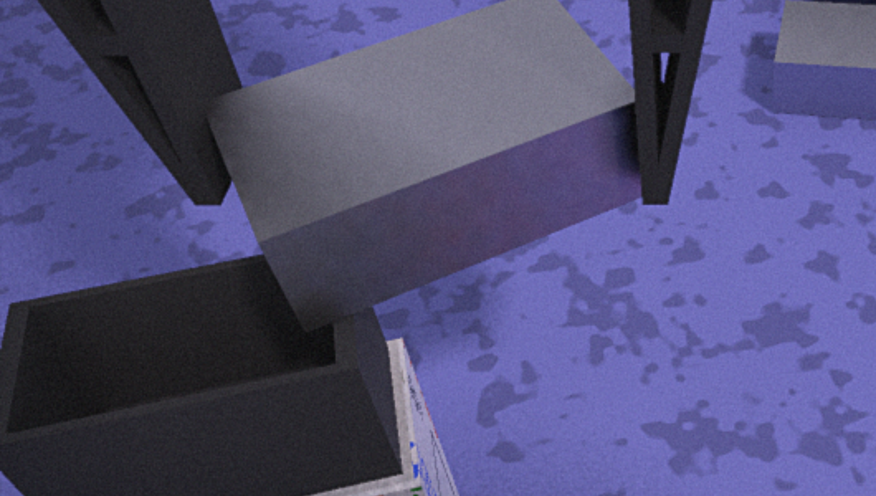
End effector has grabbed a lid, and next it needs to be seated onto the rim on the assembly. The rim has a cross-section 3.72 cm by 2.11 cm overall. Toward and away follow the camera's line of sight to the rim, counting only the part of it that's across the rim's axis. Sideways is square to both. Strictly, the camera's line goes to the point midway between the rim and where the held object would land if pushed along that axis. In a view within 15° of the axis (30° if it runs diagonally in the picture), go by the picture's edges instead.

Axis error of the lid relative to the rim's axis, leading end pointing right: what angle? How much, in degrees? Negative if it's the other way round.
2
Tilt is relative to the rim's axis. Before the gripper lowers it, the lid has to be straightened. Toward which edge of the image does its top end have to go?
Right
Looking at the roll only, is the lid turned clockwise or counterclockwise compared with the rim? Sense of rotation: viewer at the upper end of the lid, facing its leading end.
counterclockwise
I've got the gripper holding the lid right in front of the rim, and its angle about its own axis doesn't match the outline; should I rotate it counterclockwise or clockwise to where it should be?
Rotate it 13° clockwise.
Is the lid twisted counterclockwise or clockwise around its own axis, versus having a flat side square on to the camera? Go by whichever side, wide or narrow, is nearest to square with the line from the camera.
counterclockwise
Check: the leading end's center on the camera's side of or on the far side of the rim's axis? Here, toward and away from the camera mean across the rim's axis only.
far side
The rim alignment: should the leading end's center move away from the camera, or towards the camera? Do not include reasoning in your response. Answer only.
towards
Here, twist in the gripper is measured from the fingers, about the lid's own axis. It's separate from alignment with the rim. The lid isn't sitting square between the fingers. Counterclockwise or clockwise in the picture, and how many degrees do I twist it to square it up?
Clockwise, 29°
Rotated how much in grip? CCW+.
+29°
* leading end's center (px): (447,195)
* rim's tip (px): (178,334)
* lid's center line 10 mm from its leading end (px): (426,128)
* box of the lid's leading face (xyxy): [248, 81, 652, 334]
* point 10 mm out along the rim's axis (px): (138,267)
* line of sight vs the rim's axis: 50 degrees
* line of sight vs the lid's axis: 51 degrees
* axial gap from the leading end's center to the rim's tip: 1 mm
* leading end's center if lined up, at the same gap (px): (174,327)
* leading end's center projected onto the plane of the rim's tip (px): (449,202)
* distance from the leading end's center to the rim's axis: 34 mm
